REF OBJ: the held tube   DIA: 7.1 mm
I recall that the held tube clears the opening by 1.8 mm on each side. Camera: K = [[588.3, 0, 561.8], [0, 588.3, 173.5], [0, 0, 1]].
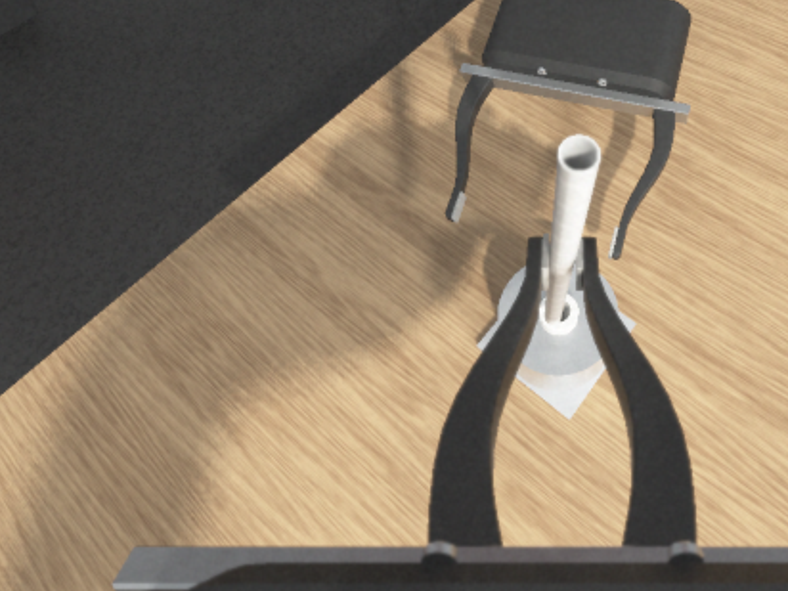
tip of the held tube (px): (552, 316)
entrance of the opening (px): (558, 310)
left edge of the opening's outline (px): (546, 310)
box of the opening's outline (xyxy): [546, 298, 570, 322]
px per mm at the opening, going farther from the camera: 2.2
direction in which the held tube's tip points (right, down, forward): [-0.04, 0.39, 0.92]
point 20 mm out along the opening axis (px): (559, 295)
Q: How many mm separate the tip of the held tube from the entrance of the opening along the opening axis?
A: Hard to tell from this far: probably 7 to 35 mm. A closer look would help.
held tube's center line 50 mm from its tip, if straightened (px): (553, 271)
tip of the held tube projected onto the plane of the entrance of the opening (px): (552, 324)
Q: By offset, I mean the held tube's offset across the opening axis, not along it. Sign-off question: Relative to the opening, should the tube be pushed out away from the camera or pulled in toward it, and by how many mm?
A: Out away from the camera, 7 mm
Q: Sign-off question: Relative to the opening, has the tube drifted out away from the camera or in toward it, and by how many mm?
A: In toward the camera, 7 mm
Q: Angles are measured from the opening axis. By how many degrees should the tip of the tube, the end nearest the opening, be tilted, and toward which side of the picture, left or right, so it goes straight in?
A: 2° to the right
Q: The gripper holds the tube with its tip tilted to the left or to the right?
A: The tip is tilted to the left.
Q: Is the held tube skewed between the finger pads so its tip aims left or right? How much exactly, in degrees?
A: left, 2°
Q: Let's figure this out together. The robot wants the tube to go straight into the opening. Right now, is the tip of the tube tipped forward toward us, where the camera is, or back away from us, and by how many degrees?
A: Back away from us, 8 degrees.
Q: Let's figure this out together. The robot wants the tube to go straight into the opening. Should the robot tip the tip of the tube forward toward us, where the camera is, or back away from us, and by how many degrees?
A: Forward toward us, 8 degrees.
